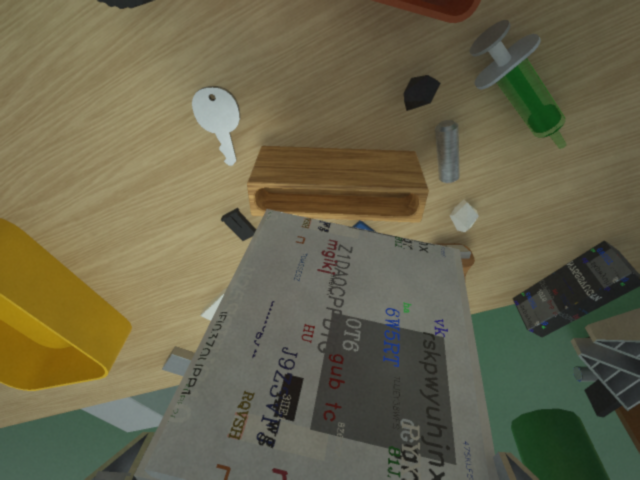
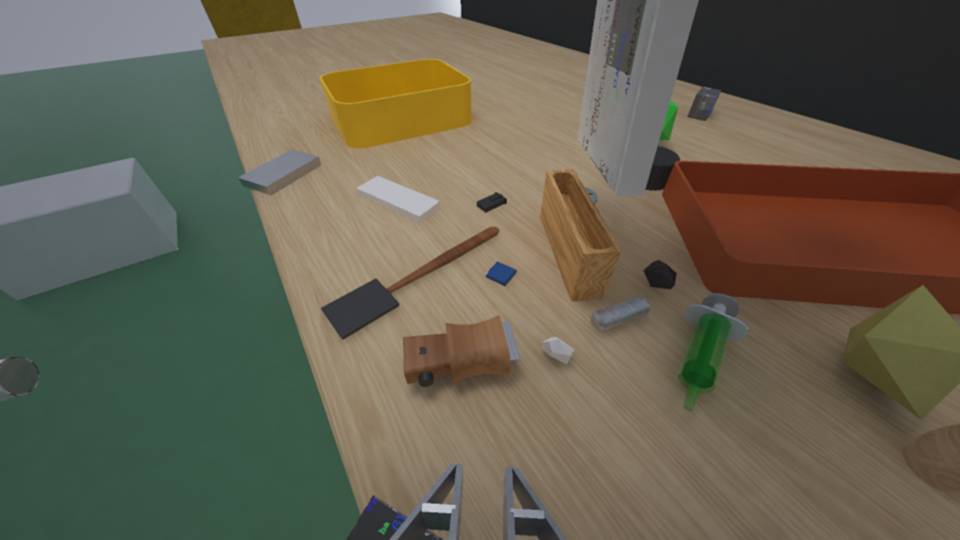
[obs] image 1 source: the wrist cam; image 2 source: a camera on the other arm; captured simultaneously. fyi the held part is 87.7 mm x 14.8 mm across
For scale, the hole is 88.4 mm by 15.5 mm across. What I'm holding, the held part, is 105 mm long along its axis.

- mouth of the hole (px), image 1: x=336, y=203
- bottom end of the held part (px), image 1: x=357, y=239
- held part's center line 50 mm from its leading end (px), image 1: x=343, y=331
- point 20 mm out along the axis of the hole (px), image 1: x=335, y=226
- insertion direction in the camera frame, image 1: [0.05, -0.65, 0.76]
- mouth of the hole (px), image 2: x=578, y=204
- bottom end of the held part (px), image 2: x=604, y=162
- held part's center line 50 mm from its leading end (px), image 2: x=624, y=61
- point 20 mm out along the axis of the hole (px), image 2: x=584, y=178
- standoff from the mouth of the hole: 35 mm
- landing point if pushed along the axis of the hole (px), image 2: x=590, y=213
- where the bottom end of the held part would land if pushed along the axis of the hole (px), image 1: x=355, y=196
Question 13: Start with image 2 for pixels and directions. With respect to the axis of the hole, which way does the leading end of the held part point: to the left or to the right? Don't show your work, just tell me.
right
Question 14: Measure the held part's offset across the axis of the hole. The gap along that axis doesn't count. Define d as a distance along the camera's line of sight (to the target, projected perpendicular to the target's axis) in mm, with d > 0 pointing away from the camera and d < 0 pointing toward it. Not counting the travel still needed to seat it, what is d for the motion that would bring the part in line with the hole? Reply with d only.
7
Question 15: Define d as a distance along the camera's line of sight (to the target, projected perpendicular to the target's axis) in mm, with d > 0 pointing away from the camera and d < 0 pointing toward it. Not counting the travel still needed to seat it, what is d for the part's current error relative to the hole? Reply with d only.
-7
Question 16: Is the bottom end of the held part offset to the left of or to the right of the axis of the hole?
right
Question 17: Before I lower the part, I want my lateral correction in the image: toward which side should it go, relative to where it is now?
The left.
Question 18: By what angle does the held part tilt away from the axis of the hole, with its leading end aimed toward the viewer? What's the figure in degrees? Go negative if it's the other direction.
+7
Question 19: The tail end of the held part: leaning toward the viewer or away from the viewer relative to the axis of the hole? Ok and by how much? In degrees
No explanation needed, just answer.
away, 7°
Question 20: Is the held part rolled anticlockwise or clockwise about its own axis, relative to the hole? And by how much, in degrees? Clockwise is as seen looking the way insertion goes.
clockwise, 6°
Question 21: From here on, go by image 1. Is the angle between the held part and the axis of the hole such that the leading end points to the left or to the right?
right
